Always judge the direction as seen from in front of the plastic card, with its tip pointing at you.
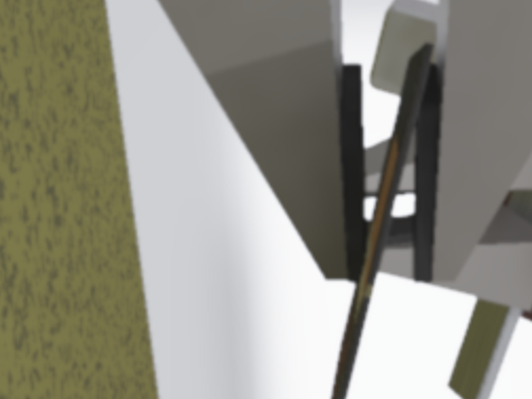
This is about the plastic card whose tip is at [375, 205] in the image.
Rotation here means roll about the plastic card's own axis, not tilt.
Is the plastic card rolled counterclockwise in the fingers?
yes

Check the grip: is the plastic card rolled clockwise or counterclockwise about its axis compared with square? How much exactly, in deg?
counterclockwise, 14°

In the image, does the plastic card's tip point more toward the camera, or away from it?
away
